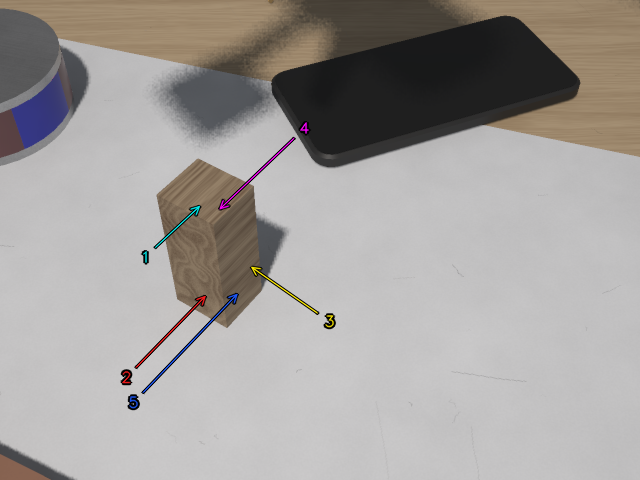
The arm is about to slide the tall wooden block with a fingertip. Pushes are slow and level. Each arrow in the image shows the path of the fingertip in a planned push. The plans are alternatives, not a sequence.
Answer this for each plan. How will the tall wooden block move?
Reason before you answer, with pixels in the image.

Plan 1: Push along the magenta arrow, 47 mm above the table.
Center of mass: [212, 246]
Path: [293, 138] to [220, 208]
The push is 47 mm up, and the edge of the base is 12 mm past the center of mass.
Tipping takes table friction over about 0.3, and most tables have more.
Answer: It starts to tip over.

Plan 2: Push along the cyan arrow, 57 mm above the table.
Center of mass: [212, 246]
Path: [155, 247] to [199, 206]
The push is 57 mm up, and the edge of the base is 12 mm past the center of mass.
Tipping takes table friction over about 0.2, and most tables have more.
Answer: It starts to tip over.
